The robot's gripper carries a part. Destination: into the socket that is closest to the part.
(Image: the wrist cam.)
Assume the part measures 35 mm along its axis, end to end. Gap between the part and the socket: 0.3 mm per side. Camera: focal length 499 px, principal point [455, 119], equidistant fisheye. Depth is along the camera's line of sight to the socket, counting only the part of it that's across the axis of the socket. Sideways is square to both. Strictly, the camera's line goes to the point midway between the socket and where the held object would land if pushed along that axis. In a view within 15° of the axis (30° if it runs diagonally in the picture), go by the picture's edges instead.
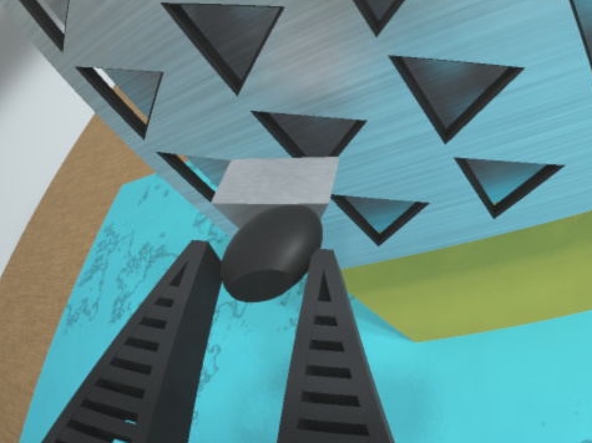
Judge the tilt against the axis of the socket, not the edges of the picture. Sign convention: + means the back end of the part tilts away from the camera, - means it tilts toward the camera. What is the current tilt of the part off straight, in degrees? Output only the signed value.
-9
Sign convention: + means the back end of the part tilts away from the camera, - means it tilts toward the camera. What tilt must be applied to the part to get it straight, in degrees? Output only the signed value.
+9
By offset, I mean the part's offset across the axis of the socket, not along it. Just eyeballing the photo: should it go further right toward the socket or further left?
It should go further right.
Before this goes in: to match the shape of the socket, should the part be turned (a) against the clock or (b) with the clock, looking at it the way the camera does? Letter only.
b
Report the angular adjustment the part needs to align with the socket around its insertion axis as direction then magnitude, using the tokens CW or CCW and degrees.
CW 8
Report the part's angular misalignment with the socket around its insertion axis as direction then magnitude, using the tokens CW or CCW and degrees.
CCW 8
